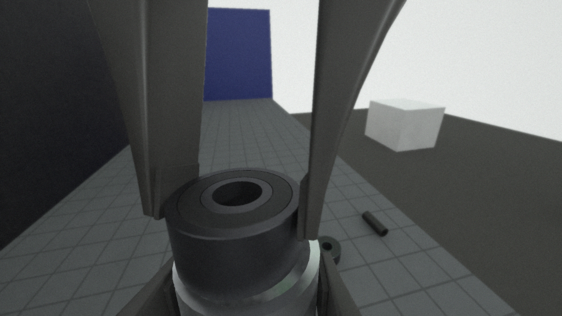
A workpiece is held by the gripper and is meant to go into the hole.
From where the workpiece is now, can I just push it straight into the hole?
Not yet. Move the workpiece 2.4 mm right. Then slide it straight in.
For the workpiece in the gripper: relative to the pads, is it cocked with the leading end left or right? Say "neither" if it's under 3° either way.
neither
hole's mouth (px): (250, 245)
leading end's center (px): (241, 241)
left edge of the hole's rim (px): (185, 255)
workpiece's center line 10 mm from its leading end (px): (239, 213)
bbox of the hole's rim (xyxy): [184, 210, 309, 306]
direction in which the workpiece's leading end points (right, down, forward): [0.00, 0.95, 0.32]
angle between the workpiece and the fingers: 16.9°
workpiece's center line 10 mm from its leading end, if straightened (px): (239, 213)
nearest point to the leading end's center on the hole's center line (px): (249, 240)
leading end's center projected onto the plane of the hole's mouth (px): (242, 246)
